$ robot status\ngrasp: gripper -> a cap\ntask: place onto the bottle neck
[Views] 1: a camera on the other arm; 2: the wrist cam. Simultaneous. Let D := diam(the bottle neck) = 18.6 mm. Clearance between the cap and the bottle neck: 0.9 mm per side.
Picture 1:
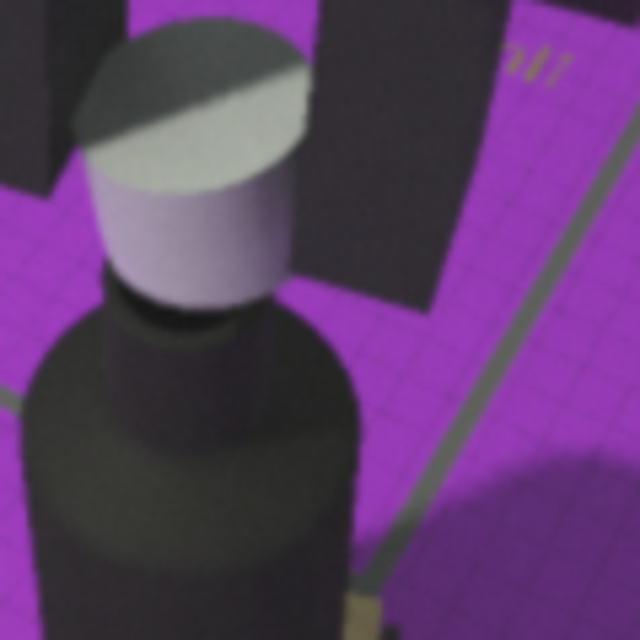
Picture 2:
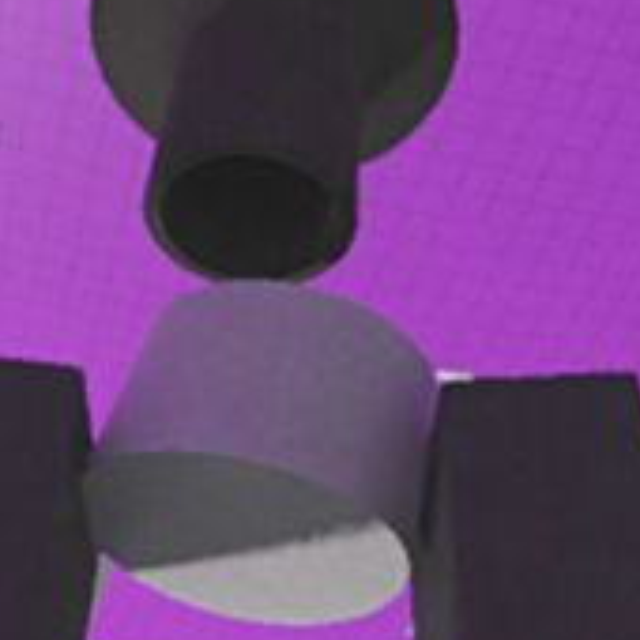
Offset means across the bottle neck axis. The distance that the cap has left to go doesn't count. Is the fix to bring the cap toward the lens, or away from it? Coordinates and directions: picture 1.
Away from the lens, 4.3 mm.
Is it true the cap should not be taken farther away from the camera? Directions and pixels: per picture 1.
No
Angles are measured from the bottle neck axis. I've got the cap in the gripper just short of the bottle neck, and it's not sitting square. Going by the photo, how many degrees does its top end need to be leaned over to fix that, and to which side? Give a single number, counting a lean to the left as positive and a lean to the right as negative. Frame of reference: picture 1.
-8°
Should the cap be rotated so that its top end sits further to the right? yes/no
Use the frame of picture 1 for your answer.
yes
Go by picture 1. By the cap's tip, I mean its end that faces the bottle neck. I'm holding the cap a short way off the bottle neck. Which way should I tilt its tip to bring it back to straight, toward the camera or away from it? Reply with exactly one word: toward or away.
away
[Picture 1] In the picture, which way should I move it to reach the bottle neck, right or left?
left
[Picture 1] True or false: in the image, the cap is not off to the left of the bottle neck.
True
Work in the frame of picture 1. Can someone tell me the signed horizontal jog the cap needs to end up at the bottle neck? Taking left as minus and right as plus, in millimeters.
-3.1 mm
